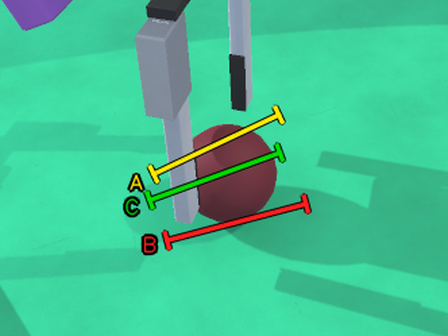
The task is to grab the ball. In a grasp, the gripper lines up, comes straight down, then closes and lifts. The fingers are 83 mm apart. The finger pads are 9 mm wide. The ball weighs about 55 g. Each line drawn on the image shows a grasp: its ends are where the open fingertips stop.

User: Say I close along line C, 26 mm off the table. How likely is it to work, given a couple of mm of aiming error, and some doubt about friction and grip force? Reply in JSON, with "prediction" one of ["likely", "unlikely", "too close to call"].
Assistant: {"prediction": "likely"}
